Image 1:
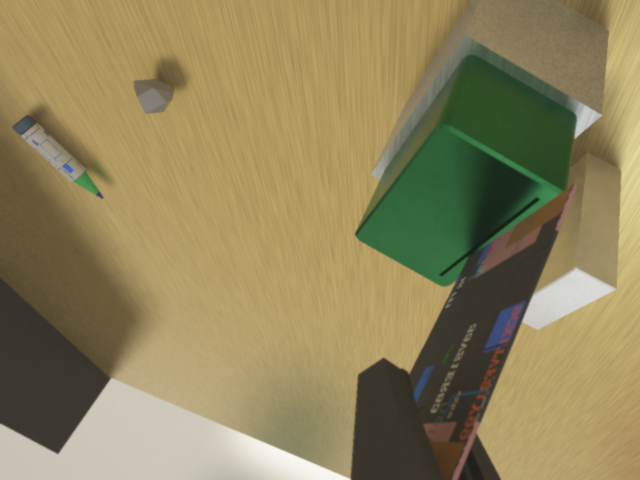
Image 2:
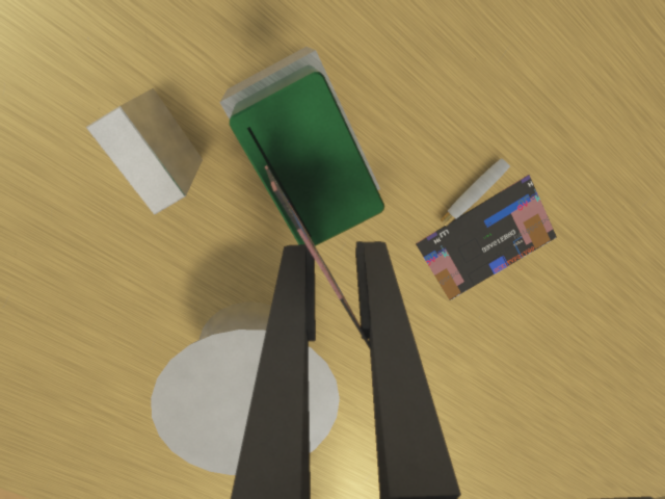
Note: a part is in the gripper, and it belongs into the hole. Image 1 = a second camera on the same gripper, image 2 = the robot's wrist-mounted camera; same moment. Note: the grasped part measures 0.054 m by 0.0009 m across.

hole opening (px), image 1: (482, 242)
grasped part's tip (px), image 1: (513, 227)
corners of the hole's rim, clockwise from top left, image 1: (439, 273), (534, 198), (538, 201), (443, 275)
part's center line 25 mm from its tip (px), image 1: (482, 293)
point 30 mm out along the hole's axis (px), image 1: (463, 317)
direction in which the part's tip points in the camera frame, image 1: [0.52, -0.74, 0.43]
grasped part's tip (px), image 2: (298, 221)
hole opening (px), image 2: (281, 185)
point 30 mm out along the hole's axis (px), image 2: (283, 208)
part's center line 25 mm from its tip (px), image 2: (304, 232)
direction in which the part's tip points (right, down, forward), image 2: [-0.16, -0.23, 0.96]
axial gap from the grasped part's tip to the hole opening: 4.0 mm
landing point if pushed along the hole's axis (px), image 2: (298, 217)
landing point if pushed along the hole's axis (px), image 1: (515, 218)
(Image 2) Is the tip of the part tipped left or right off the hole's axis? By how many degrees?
left, 3.0°
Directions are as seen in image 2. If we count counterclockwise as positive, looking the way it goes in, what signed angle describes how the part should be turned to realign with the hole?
-1.9°
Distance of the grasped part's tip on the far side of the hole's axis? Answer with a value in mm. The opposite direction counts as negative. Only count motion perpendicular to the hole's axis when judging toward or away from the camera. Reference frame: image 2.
15.6
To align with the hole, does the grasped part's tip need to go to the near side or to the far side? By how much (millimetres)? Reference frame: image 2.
near side, 15.6 mm
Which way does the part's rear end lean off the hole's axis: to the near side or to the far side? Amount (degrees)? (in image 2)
near side, 10.2°
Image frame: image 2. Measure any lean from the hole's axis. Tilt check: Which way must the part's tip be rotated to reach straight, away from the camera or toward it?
The tip must be rotated 10.2° toward the camera.
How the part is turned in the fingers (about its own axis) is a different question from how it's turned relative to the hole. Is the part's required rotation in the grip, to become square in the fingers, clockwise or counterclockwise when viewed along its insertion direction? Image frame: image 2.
Clockwise
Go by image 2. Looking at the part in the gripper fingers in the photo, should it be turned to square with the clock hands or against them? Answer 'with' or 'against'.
with
